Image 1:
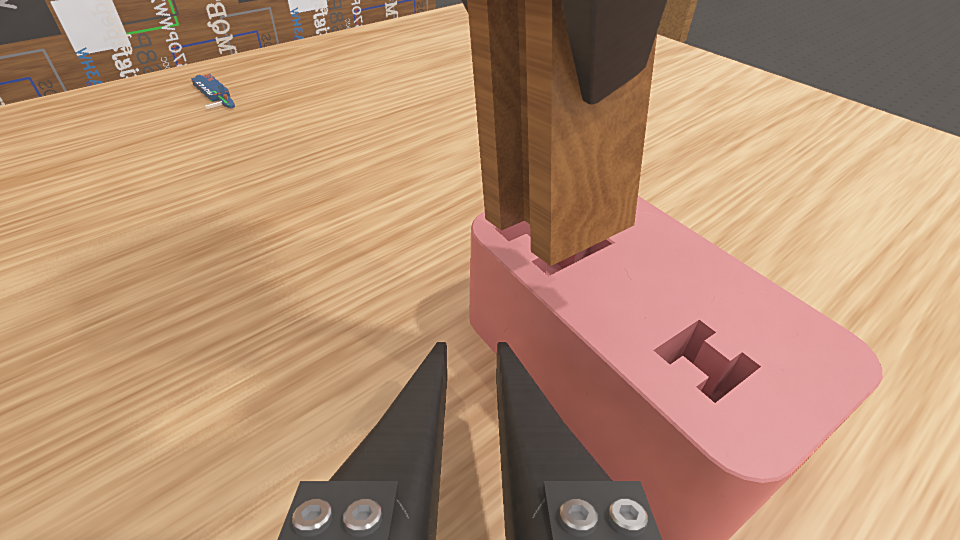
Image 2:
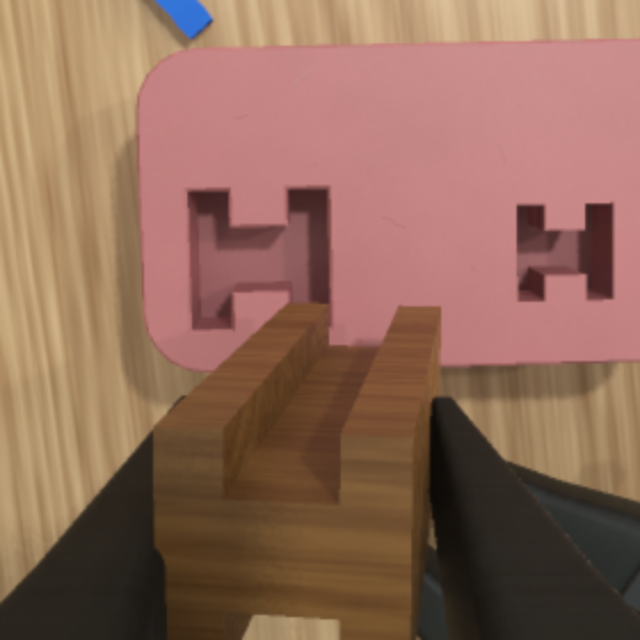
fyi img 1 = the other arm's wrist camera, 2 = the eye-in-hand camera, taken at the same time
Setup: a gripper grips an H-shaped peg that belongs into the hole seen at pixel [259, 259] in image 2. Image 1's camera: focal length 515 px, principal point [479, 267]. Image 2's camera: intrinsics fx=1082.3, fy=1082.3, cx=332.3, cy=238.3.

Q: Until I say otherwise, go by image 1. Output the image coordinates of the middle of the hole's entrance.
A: [552, 234]

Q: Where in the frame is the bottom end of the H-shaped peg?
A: [557, 222]

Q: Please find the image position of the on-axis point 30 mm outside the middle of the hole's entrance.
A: [565, 154]

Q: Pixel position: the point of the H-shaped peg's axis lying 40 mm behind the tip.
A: [560, 60]

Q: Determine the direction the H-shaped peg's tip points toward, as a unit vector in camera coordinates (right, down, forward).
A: [0.08, 0.80, 0.60]

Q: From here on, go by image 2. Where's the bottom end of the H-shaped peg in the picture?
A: [363, 380]

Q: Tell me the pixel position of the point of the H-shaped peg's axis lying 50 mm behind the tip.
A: [321, 469]

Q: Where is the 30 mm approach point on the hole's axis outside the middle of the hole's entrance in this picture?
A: [249, 276]

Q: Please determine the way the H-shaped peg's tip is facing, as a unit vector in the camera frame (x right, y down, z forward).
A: [0.13, -0.10, 0.99]

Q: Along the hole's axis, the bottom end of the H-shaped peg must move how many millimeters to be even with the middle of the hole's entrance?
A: 25.7 mm

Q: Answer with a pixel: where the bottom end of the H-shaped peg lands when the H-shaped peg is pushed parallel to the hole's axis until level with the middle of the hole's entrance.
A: [357, 353]

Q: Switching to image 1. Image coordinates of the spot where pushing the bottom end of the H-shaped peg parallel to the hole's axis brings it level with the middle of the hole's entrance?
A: [546, 292]

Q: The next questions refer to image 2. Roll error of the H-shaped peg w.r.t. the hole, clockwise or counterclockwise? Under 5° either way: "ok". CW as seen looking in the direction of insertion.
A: ok

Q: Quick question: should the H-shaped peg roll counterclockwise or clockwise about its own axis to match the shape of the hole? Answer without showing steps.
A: Counterclockwise

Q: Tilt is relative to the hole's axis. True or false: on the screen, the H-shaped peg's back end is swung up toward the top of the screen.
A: False

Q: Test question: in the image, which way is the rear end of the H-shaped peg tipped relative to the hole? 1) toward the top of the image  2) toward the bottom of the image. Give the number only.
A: 2

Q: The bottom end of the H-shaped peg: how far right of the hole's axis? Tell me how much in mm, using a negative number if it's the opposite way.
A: 19.5

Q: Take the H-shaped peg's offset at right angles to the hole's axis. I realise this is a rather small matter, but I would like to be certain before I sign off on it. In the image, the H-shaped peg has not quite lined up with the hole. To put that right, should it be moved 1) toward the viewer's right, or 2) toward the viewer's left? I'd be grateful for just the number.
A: 2

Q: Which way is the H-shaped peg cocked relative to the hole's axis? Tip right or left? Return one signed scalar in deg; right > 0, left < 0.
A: 8

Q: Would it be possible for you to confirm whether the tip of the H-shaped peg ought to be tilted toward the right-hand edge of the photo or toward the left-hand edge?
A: It ought to be tilted toward the left-hand edge.

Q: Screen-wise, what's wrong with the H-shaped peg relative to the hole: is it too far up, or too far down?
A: It's too far down on the screen.

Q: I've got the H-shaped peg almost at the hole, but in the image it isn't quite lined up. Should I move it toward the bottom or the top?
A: top
